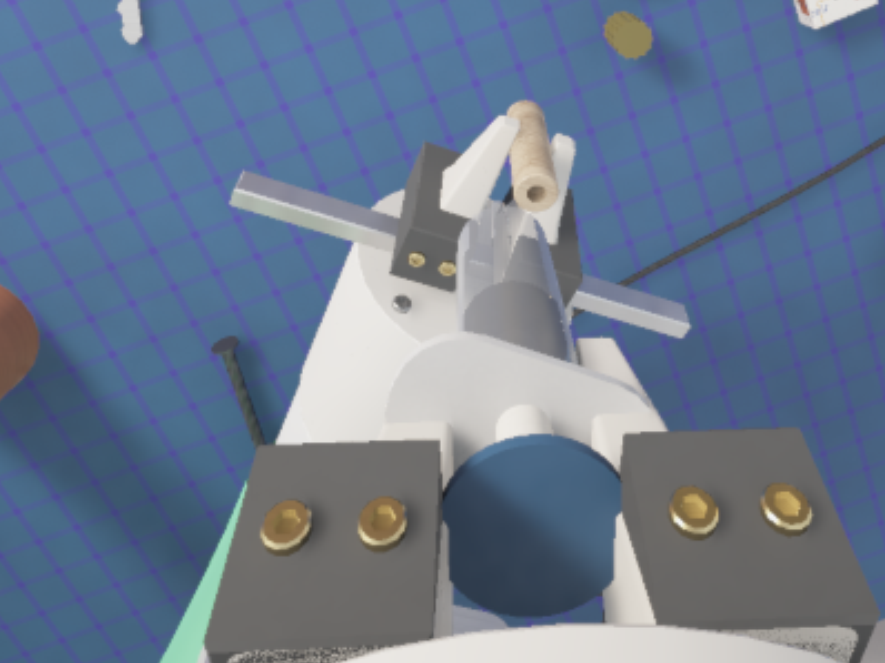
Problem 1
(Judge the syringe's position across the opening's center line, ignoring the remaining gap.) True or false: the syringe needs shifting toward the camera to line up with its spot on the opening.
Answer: False
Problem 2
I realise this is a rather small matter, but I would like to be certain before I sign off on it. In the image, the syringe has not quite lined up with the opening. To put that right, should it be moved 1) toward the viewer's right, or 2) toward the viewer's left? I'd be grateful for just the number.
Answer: 1
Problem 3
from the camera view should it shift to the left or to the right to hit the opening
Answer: to the right
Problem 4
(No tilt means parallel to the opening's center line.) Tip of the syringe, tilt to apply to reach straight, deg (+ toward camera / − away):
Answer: 11.6°
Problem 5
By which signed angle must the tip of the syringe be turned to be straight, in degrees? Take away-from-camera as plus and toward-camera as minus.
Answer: -11.6°
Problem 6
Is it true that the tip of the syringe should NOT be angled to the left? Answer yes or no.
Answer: yes
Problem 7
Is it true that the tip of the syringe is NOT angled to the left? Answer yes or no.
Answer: no
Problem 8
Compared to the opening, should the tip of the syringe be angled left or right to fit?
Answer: Right.
